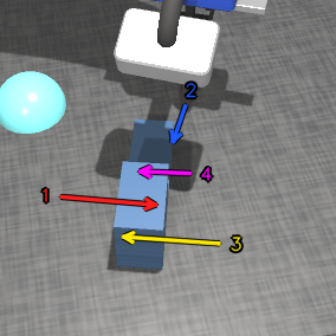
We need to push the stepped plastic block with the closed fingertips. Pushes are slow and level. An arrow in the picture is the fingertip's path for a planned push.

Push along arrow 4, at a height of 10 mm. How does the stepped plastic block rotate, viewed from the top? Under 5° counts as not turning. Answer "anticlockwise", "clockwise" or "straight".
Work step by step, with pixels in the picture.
The push goes from (190, 173) to (140, 171).
In the picture, it goes mostly left.
The center of mass is at (144, 200). Projected to the push's height, it's at (145, 209).
The push's line passes above the center of mass.
Pushing left, above the center of mass, turns it counterclockwise.
Answer: anticlockwise
